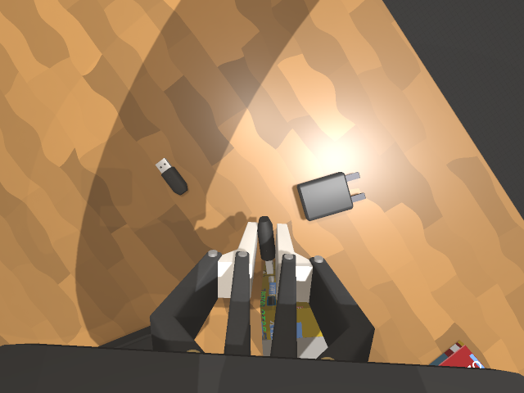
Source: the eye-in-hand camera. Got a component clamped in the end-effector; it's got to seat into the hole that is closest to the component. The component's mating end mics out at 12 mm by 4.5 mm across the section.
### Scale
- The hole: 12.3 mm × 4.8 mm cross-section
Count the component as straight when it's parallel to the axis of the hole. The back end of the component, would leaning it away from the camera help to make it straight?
Yes

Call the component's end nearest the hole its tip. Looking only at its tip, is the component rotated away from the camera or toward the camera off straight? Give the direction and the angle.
Away from the camera, 15.4°

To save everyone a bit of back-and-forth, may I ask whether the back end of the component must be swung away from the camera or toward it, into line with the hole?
Away

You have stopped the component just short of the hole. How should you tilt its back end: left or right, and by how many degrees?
Right, 2.4°

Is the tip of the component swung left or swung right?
It's swung right.
